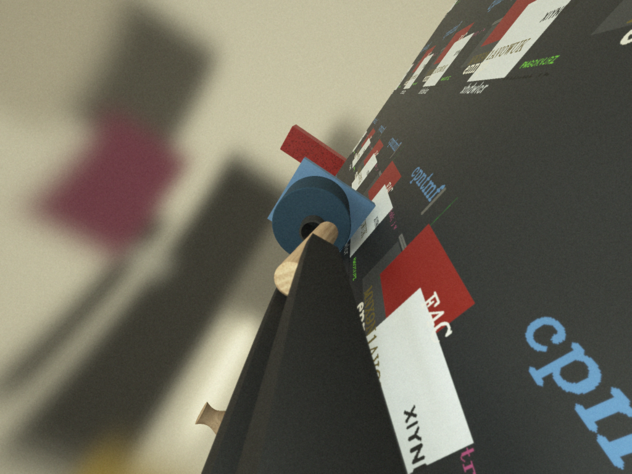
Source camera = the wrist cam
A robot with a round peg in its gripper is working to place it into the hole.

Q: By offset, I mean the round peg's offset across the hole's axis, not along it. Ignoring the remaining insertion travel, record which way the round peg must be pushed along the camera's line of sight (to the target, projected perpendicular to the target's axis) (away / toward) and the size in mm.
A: Away, 8.0 mm
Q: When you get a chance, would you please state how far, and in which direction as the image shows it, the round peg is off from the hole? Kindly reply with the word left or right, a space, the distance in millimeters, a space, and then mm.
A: right 11.9 mm
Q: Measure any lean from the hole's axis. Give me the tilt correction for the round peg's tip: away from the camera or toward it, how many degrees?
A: Toward the camera, 8.2°
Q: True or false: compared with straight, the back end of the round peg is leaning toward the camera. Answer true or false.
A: true
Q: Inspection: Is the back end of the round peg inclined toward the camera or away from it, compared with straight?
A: The back end is inclined 8.2° toward the camera.
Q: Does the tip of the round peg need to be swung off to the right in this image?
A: No.
